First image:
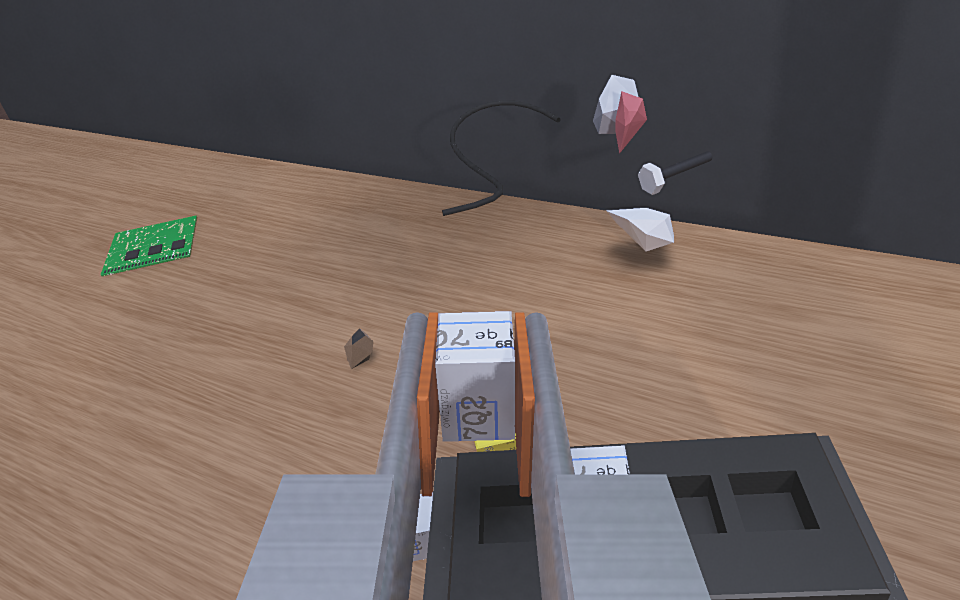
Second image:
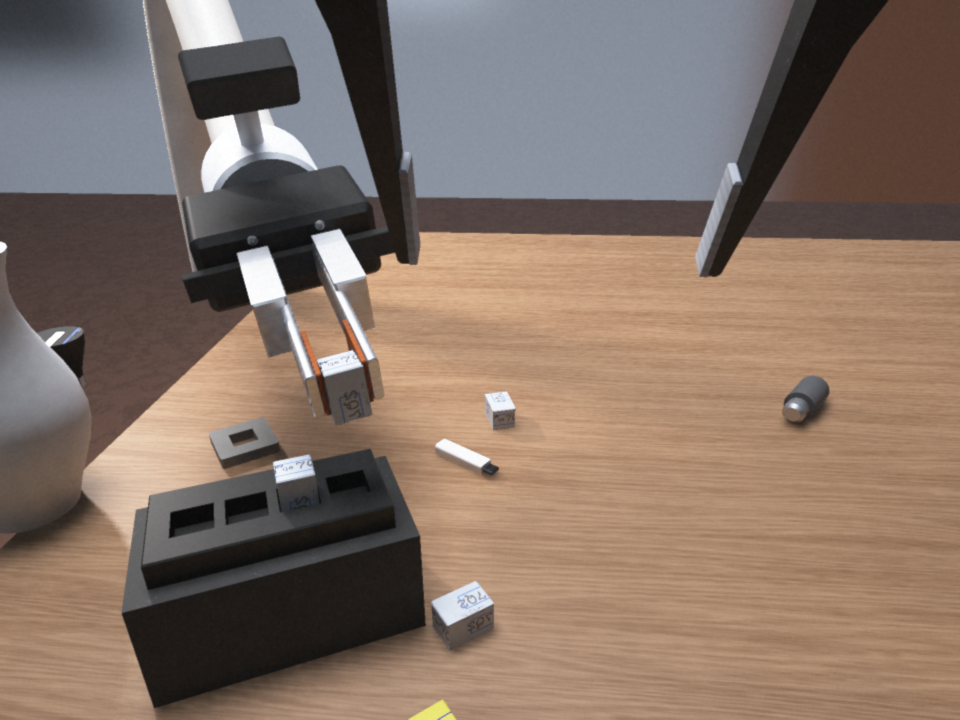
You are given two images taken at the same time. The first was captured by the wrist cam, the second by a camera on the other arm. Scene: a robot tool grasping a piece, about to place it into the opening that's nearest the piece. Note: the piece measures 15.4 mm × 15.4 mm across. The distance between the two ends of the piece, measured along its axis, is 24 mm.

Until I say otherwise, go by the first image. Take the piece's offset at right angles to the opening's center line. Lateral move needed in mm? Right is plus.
4.4 mm
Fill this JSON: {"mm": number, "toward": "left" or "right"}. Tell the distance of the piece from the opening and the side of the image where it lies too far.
{"mm": 4.4, "toward": "left"}
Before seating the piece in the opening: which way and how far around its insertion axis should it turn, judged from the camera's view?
clockwise 2.2°
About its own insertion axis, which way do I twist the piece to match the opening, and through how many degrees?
Clockwise, through 2.2 degrees.
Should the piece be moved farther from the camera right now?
No
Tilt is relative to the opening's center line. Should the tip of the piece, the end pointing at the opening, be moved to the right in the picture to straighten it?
Yes
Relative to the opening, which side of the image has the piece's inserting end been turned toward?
Left
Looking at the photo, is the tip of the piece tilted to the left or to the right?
To the left.
